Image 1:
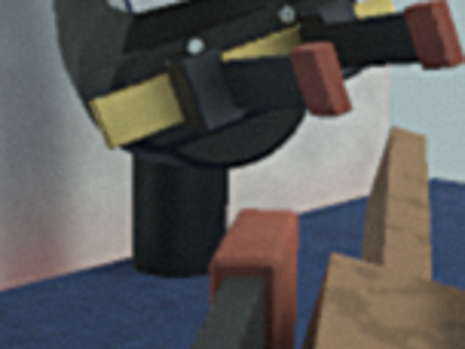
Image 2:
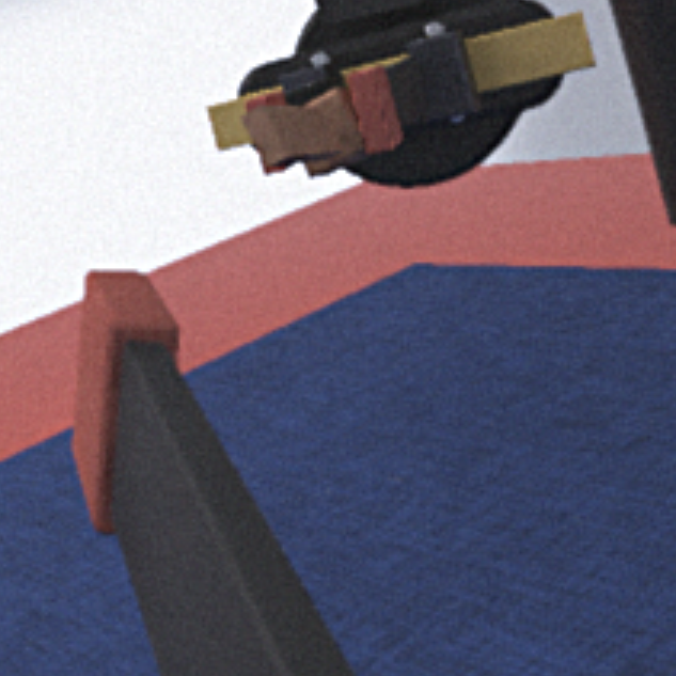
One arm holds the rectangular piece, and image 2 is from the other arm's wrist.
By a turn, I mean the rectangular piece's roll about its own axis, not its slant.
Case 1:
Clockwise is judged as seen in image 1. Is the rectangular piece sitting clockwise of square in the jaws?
yes
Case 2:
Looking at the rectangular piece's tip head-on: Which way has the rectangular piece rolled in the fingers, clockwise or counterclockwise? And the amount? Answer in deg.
15° counterclockwise
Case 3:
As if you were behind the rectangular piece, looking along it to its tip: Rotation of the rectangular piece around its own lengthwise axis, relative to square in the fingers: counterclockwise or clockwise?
clockwise
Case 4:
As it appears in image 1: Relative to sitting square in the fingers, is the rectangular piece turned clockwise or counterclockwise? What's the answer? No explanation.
clockwise
